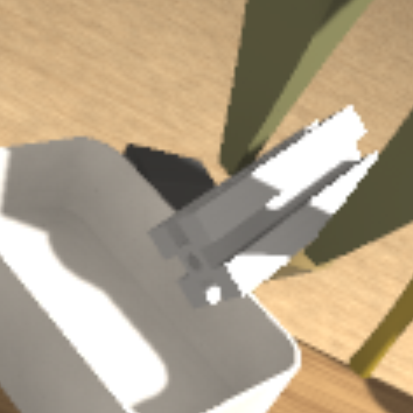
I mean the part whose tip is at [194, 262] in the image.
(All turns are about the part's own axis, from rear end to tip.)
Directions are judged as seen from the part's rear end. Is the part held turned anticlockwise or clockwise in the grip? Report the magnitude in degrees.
22° anticlockwise
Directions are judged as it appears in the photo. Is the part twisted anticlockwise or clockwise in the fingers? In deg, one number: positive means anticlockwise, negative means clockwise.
-22
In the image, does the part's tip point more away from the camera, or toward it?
Toward
